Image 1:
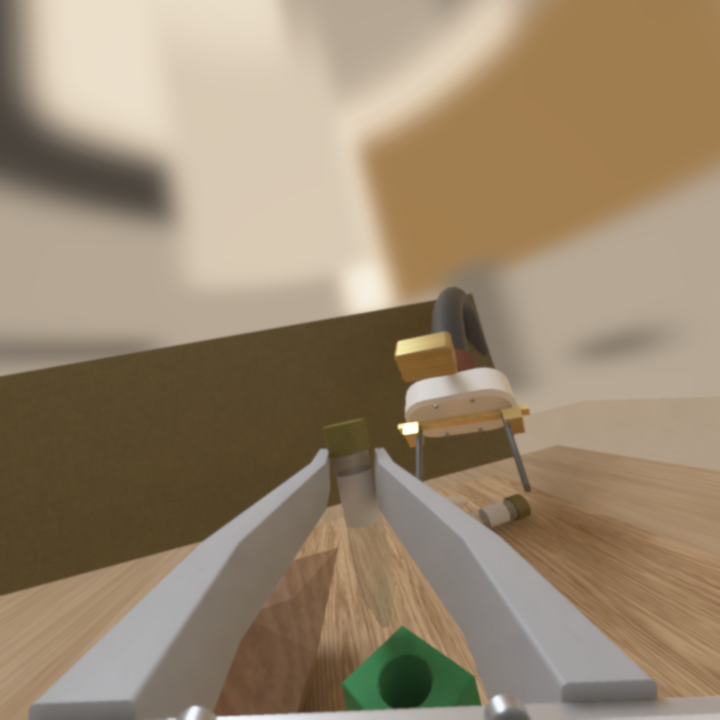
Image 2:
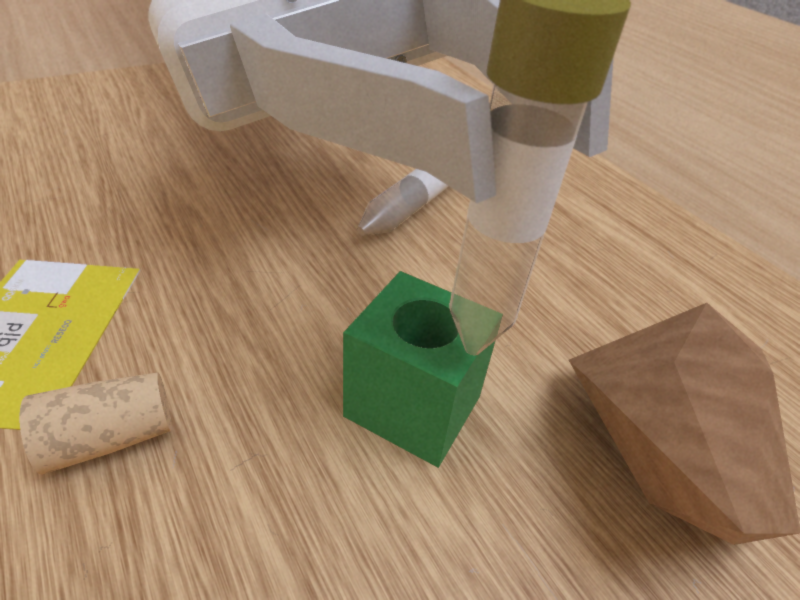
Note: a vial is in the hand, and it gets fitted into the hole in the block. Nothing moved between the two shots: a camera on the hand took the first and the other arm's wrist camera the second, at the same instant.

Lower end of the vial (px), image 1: [385, 624]
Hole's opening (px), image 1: [404, 678]
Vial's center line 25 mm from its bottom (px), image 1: [373, 565]
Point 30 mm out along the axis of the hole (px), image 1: [387, 595]
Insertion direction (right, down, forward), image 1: [0.21, 0.97, -0.15]
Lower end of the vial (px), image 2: [472, 349]
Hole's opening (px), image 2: [426, 321]
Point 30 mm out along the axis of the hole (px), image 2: [437, 247]
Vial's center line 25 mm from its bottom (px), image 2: [489, 286]
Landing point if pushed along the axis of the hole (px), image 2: [469, 363]
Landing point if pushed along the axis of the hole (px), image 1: [388, 638]
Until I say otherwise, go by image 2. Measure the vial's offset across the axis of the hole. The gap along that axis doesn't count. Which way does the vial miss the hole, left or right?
right
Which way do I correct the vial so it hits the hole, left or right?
left
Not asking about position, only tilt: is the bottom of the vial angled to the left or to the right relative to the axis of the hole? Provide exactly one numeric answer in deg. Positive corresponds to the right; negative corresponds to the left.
-1
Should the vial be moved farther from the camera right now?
Yes
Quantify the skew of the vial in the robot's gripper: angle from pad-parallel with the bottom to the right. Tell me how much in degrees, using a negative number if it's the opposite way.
-12
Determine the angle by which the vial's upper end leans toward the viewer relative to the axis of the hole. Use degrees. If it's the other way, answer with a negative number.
1
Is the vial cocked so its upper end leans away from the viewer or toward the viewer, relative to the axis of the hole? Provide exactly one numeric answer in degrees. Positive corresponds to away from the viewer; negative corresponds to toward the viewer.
-1
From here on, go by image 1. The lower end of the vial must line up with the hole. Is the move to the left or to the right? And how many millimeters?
3.5 mm right
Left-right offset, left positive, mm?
3.5 mm
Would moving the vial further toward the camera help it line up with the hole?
Yes
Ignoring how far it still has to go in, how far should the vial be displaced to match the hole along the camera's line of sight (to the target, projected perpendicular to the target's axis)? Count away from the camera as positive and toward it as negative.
-20.2 mm
